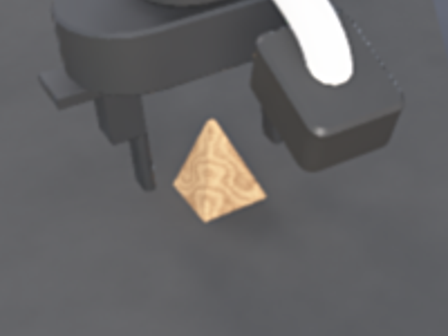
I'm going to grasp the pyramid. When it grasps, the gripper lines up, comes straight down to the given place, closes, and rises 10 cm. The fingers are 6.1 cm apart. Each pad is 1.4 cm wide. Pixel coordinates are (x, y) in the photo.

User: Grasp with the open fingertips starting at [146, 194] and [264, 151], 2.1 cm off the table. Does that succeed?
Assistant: Yes.
